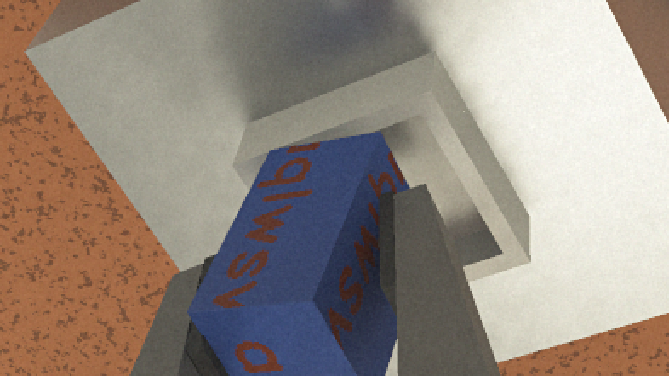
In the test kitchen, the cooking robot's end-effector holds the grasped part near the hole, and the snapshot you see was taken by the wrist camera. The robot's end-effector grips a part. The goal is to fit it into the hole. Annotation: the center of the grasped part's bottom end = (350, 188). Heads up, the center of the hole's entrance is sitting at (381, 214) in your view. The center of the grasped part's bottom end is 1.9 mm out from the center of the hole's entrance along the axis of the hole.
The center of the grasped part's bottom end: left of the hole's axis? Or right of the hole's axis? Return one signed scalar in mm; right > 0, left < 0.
-4.6
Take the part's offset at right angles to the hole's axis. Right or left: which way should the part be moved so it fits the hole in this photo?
right
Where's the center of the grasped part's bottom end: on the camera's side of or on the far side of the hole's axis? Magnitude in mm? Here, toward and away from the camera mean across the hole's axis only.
camera's side, 4.8 mm
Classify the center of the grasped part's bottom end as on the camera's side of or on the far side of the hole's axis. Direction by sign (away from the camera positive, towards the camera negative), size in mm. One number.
-4.8
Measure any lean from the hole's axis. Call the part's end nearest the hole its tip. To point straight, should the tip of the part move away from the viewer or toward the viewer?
away
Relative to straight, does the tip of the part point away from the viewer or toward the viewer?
toward
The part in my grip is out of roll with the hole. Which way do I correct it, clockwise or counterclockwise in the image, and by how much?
Counterclockwise, by 4°.
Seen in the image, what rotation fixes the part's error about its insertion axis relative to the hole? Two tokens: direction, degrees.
anticlockwise 4
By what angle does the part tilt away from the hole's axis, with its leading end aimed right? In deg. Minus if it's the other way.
+8
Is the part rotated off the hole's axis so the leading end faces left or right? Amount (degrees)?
right, 8 deg
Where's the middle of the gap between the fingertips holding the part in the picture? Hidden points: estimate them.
(312, 250)
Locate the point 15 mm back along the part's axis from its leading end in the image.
(315, 274)
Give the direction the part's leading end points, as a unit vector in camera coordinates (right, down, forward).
[0.29, -0.48, 0.83]
